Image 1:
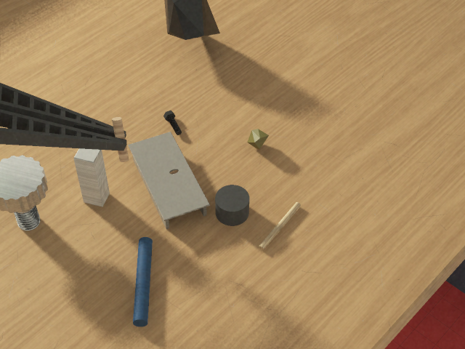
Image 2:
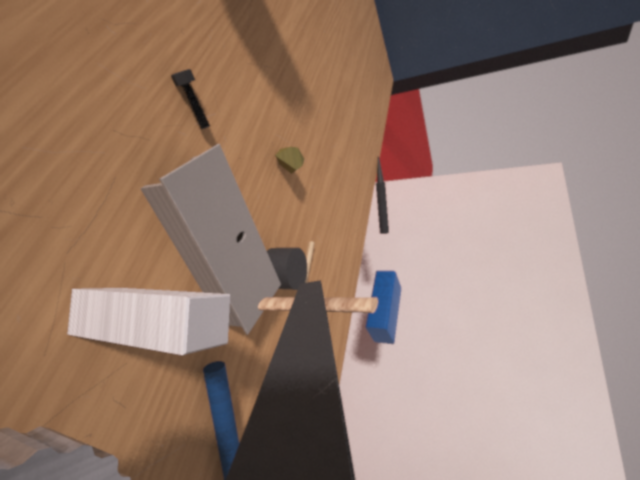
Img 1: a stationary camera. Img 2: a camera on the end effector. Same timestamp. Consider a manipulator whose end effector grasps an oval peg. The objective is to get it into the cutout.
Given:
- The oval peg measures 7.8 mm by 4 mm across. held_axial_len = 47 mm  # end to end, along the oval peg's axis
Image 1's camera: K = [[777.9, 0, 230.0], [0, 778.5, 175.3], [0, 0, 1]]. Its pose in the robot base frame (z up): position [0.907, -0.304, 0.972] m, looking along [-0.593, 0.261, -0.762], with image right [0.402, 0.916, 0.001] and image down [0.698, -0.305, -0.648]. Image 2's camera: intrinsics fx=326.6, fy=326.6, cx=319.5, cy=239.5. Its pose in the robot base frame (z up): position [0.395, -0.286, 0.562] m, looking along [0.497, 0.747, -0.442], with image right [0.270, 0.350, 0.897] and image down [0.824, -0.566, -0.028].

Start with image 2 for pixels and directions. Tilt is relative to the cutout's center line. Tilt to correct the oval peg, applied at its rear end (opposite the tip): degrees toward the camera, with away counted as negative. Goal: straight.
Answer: -2.8°
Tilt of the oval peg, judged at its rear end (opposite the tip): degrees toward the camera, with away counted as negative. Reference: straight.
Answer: 2.8°
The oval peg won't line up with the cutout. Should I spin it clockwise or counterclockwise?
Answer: Spin it 15.5° counterclockwise.
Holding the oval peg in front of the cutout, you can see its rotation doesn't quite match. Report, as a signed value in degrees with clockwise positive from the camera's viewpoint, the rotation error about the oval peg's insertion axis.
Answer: +15.5 degrees
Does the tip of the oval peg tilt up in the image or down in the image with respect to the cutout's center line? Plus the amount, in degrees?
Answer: Down, 3.1°
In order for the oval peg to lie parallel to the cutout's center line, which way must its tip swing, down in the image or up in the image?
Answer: Up
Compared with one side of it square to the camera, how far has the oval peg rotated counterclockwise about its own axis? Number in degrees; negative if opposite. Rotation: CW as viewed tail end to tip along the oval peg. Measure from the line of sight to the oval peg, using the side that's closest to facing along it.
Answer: 29.2
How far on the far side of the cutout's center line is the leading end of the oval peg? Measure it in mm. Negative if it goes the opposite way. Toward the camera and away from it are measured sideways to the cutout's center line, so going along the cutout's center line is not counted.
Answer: -31.8
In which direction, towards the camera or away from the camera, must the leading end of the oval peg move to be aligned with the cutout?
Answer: Away
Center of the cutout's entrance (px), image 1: (174, 171)
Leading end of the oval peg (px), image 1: (124, 160)
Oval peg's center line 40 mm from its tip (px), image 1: (117, 124)
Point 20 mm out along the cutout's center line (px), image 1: (172, 156)
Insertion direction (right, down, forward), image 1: [0.00, 0.65, 0.76]
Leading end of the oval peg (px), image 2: (264, 303)
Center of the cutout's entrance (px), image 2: (241, 237)
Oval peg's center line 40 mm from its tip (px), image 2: (356, 304)
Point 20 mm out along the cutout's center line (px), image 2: (271, 235)
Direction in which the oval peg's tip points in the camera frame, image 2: [-0.87, 0.08, 0.48]
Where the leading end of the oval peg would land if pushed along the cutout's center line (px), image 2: (193, 298)
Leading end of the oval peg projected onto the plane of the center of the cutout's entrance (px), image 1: (128, 190)
